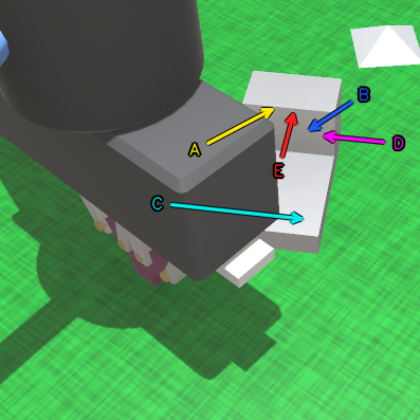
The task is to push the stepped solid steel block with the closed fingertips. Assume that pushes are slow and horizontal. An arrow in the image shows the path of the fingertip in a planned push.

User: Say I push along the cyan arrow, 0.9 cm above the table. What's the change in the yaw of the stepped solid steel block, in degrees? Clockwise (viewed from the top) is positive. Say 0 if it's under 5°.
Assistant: -43
